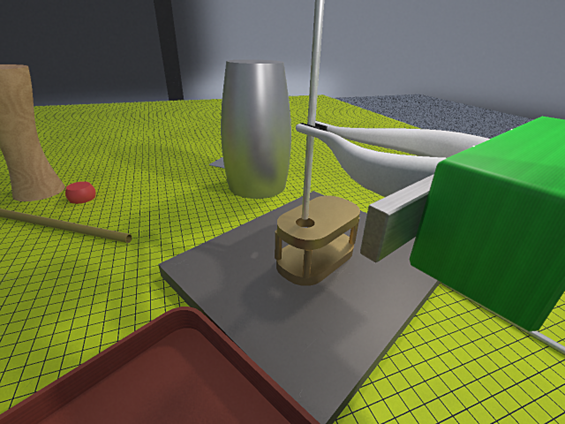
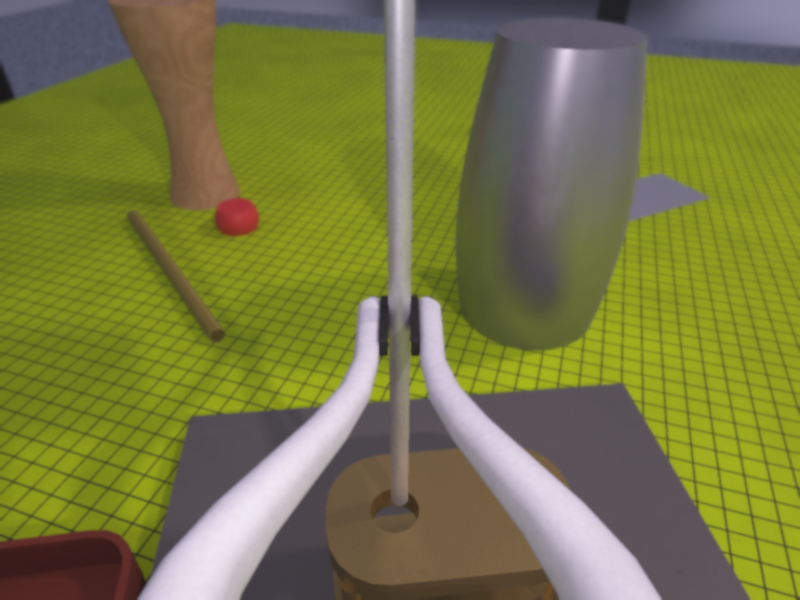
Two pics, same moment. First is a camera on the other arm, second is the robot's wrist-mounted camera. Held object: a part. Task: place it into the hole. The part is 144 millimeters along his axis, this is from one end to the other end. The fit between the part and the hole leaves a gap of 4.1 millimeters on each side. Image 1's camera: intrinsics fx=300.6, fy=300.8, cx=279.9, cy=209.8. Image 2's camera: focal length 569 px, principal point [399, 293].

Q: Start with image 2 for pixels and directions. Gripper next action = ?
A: It's lined up and straight, so slide it straight in.
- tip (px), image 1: [304, 217]
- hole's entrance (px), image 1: [305, 222]
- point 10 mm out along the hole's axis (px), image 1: [306, 209]
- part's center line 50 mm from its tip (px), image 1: [309, 144]
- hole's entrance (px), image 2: [394, 510]
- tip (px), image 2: [399, 498]
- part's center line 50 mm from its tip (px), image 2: [399, 354]
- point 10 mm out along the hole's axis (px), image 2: [394, 486]
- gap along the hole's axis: 2.2 mm
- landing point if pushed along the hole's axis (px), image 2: [399, 503]
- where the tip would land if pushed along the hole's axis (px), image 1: [304, 220]
